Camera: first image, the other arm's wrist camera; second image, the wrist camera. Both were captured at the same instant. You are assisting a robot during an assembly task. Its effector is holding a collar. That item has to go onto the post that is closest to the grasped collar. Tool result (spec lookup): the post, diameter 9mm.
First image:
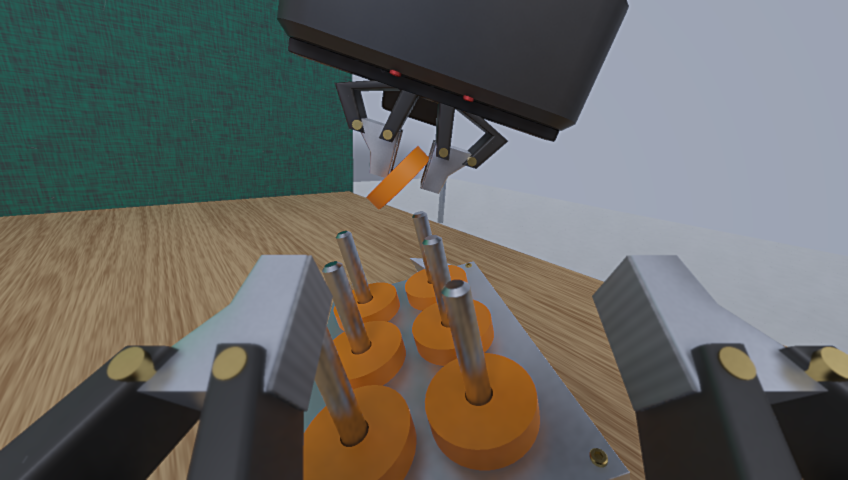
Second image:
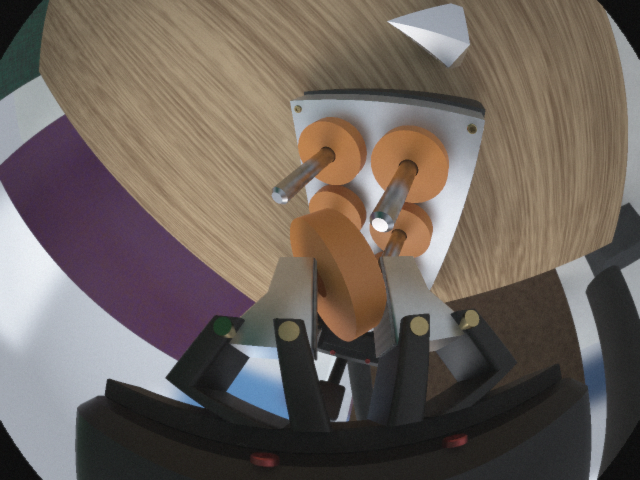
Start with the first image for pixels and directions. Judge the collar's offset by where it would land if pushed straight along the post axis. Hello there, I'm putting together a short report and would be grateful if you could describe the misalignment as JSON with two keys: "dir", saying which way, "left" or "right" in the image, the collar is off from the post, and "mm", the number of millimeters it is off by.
{"dir": "left", "mm": 4}
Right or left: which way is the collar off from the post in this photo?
It's off to the left.
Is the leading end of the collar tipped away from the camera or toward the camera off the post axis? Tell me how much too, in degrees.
Toward, 5°
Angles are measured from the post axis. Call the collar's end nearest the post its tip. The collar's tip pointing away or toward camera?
toward
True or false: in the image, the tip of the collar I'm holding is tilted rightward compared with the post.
True
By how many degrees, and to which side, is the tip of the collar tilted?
31° to the right
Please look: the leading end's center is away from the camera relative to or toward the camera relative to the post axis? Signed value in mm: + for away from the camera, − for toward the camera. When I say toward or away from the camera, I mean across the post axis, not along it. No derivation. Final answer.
-5
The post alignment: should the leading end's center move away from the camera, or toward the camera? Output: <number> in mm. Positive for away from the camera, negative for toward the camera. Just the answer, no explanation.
5
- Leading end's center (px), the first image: (404, 184)
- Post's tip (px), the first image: (418, 212)
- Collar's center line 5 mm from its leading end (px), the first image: (397, 177)
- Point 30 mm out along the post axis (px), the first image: (406, 161)
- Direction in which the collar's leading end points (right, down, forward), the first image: [0.69, 0.69, 0.22]
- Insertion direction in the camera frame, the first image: [0.22, 0.92, 0.33]
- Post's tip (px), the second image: (379, 225)
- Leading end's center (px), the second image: (345, 269)
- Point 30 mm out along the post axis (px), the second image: (340, 295)
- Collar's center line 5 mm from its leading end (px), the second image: (331, 276)
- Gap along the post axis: 19 mm
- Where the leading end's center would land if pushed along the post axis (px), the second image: (367, 231)
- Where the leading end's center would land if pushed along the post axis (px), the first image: (412, 216)
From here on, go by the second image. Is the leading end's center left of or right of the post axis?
Left
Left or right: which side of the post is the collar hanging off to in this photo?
left
